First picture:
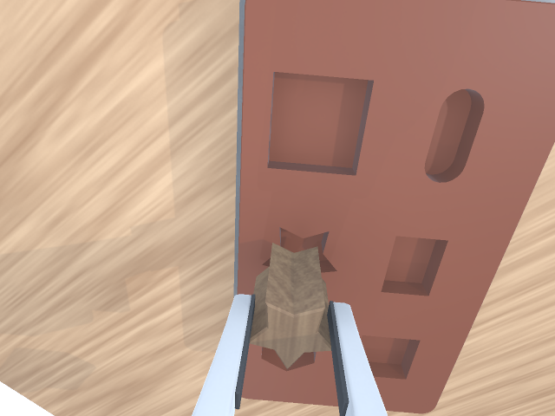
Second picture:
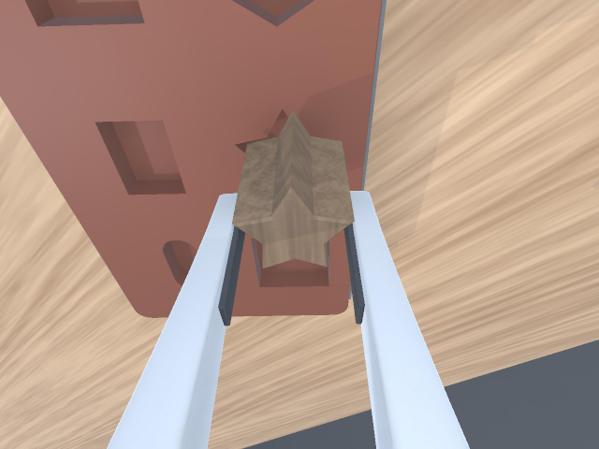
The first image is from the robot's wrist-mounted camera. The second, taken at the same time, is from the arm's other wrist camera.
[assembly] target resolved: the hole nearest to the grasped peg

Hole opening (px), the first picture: [300, 257]
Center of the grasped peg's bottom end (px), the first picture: [292, 269]
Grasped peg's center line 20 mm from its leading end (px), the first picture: [291, 305]
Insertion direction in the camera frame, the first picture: [0.04, -0.44, 0.90]
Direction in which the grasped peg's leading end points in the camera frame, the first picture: [0.04, -0.42, 0.91]
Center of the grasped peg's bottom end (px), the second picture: [295, 154]
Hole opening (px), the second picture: [285, 157]
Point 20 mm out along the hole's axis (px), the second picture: [283, 199]
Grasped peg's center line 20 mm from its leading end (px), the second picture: [294, 199]
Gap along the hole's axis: 0.0036 m
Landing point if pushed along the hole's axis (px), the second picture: [295, 148]
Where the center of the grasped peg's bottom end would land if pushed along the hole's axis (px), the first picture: [292, 263]
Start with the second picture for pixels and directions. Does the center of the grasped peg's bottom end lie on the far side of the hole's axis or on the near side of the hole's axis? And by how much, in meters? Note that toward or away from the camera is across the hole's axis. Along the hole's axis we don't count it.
Near side, 0.0034 m
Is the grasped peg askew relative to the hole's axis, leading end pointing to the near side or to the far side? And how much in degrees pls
Near side, 1°
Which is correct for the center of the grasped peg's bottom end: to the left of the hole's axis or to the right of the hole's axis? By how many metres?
Right, 0.0027 m
